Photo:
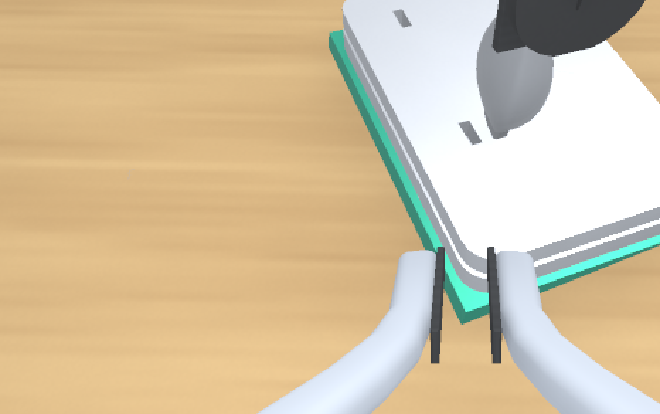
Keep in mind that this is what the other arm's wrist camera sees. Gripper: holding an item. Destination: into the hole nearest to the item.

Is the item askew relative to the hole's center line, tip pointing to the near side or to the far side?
Far side

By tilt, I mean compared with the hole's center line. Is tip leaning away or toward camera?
away

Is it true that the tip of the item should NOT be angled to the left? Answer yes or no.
yes

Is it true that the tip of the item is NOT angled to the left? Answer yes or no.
no

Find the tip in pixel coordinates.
(493, 131)

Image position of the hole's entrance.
(470, 132)

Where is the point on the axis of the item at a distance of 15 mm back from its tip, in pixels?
(505, 95)

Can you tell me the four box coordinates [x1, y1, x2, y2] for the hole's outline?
[458, 120, 482, 145]

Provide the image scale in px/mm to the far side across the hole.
3.5

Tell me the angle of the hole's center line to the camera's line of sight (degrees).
43.5 degrees

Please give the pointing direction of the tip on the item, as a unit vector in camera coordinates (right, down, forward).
[-0.12, 0.44, 0.89]

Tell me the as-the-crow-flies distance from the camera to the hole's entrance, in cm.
15.3 cm

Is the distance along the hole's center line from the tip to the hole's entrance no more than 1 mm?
Yes

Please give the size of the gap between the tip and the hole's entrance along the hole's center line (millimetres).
0.6 mm

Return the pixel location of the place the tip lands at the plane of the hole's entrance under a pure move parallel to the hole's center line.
(492, 133)

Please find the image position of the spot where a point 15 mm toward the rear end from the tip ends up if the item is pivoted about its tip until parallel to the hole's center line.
(501, 78)

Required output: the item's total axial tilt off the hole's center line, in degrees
15.7 degrees
